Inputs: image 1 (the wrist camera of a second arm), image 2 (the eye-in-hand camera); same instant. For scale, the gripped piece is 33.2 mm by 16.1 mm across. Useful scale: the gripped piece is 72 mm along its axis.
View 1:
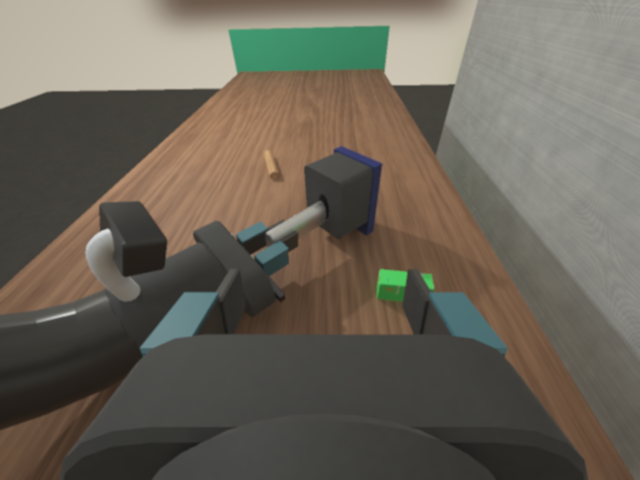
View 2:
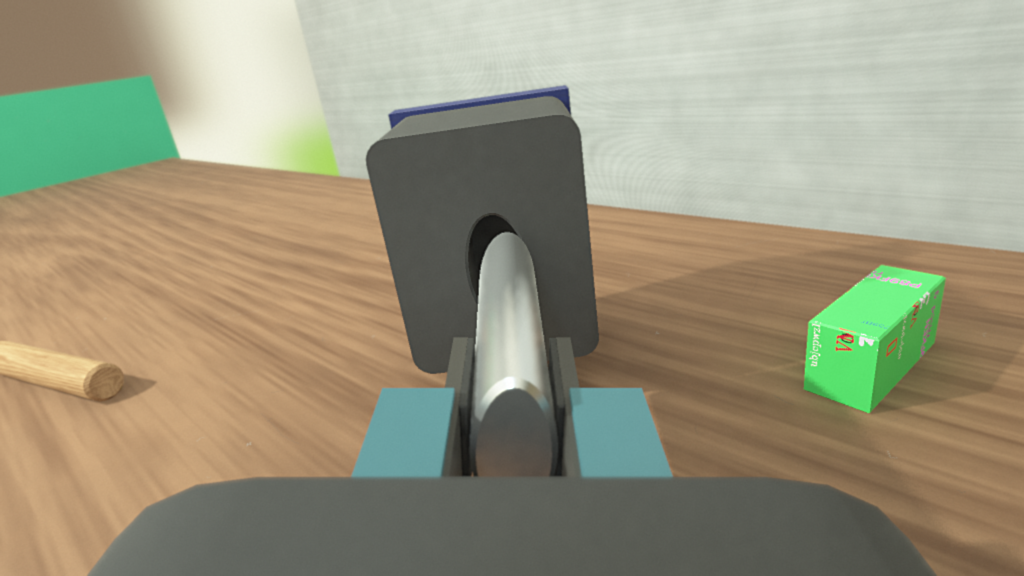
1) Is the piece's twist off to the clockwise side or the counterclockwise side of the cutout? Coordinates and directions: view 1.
clockwise
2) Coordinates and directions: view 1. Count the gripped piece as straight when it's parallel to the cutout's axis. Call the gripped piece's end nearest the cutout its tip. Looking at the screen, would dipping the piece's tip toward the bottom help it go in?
Yes
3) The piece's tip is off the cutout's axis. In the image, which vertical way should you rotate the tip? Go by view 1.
Down
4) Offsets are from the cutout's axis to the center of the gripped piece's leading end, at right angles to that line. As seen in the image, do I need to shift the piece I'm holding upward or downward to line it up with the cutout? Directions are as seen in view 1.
upward
